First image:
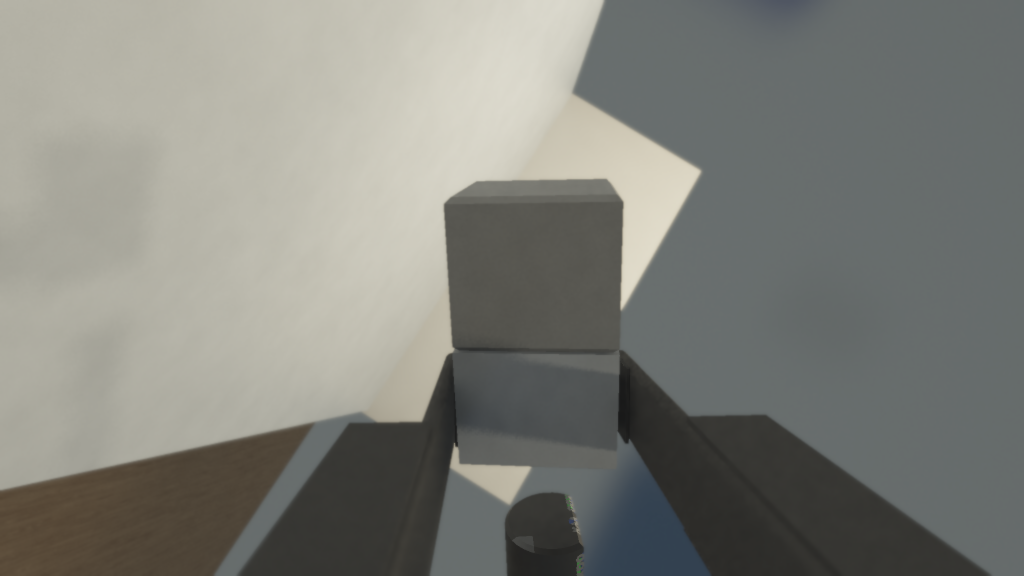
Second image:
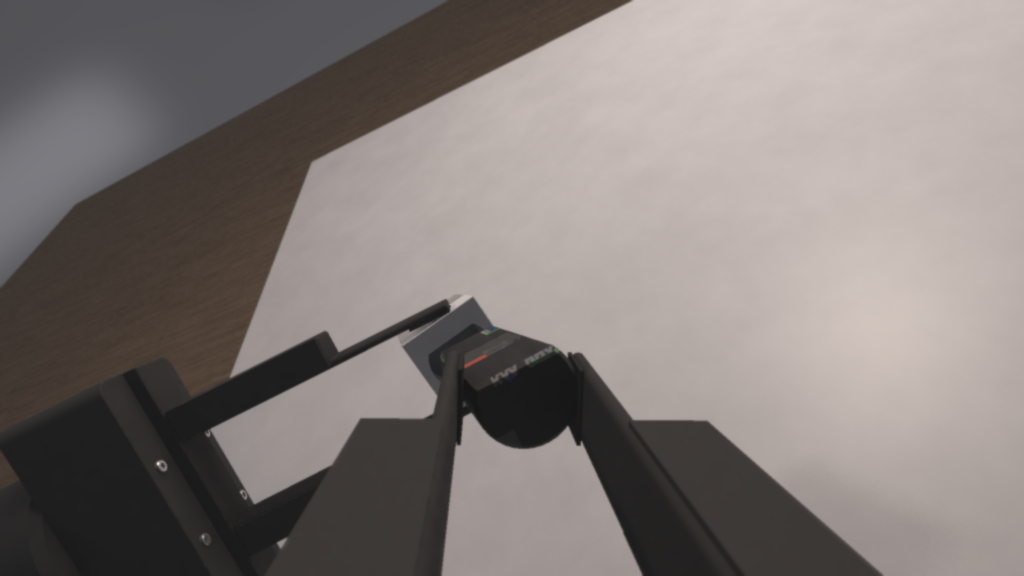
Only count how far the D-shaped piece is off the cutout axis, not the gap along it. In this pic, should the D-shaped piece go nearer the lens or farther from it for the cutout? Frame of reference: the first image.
Nearer

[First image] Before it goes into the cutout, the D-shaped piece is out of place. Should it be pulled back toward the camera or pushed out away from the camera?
Pulled back

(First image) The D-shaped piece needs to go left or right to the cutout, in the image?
Left
